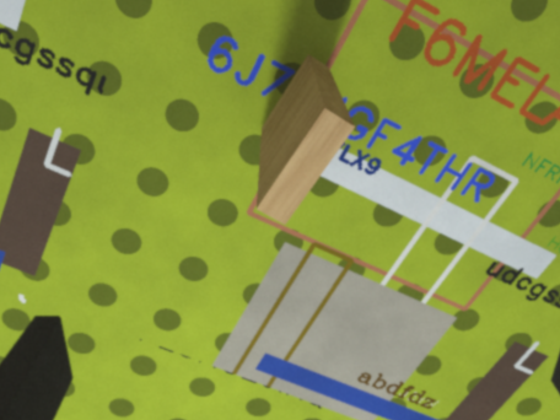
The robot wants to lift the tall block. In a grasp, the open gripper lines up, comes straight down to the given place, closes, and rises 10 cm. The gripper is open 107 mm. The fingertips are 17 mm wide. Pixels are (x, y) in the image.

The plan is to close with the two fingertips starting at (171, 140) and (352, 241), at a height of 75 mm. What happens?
It's held firmly, and lifts cleanly.
